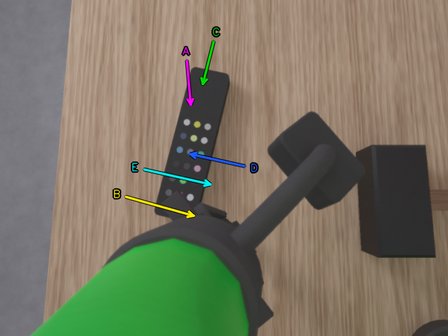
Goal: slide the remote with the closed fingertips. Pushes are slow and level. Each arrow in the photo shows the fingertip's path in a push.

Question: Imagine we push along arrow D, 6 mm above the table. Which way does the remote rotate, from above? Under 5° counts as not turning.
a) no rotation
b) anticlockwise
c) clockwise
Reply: c
